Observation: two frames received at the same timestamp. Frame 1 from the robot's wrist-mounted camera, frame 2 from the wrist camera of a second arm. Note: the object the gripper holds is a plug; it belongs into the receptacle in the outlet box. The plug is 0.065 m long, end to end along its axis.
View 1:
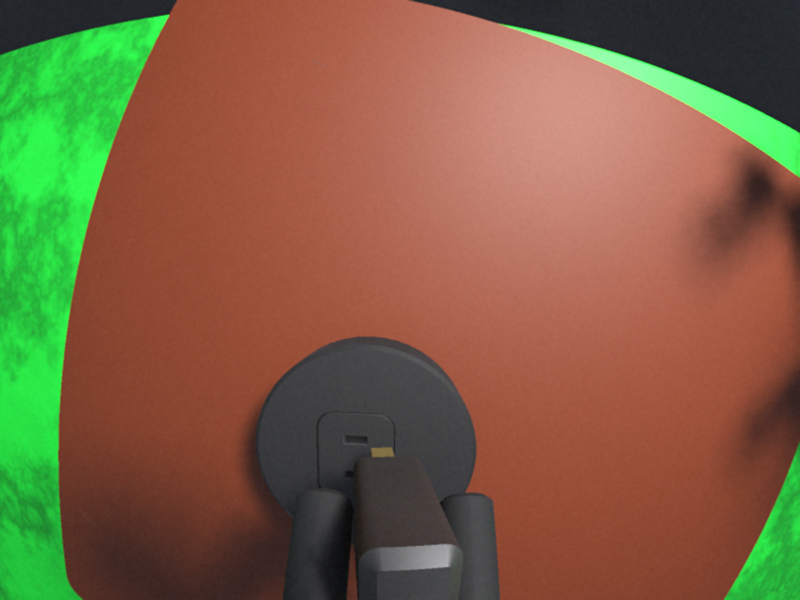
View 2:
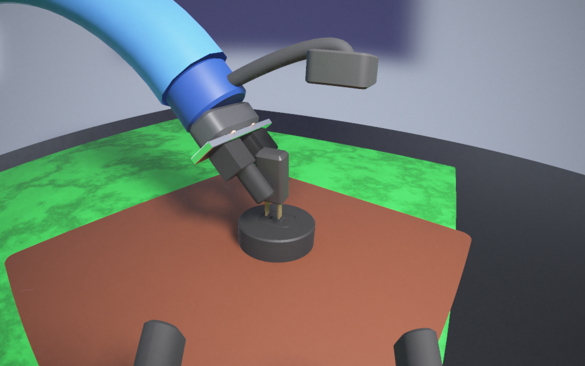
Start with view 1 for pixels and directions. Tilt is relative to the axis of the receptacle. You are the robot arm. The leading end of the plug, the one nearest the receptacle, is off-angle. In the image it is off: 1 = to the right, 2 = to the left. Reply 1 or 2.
2
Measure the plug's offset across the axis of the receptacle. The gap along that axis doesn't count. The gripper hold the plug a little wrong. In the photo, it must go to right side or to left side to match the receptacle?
Left side
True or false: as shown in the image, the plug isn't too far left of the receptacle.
True
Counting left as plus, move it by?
8.5 mm
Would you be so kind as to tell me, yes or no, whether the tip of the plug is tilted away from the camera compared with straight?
Yes
